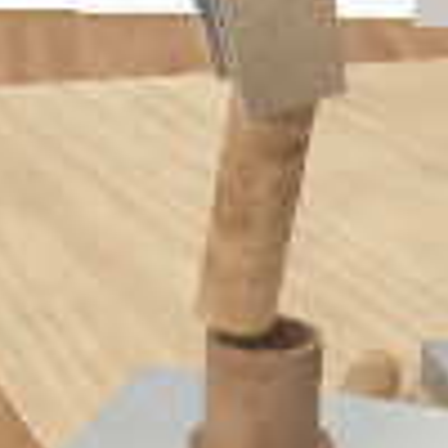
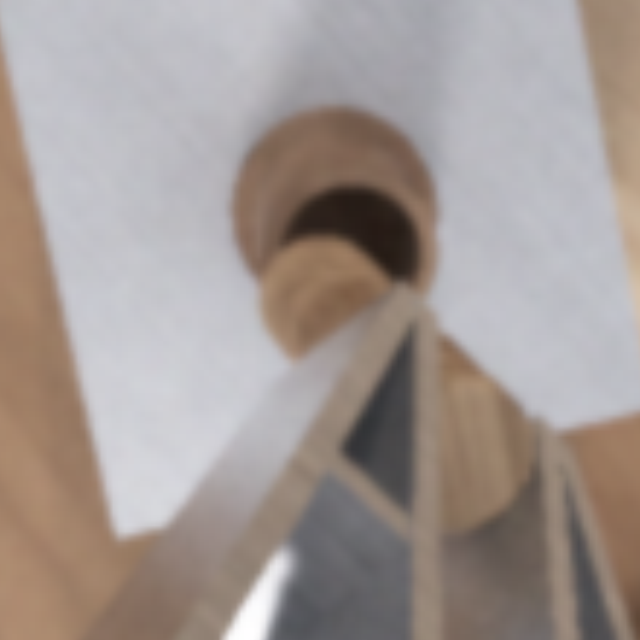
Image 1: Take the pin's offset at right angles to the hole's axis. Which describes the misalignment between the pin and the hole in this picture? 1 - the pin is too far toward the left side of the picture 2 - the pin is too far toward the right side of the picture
1
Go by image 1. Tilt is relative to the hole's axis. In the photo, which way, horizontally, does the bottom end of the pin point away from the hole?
Left
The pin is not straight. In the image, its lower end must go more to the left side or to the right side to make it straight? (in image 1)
right
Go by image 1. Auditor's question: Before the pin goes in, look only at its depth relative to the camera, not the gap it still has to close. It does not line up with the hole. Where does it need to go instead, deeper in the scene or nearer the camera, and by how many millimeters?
Deeper in the scene, 1.0 mm
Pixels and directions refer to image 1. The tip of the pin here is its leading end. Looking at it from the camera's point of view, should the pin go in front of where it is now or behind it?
behind
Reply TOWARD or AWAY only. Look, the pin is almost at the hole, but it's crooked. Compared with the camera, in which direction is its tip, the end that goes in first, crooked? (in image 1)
AWAY
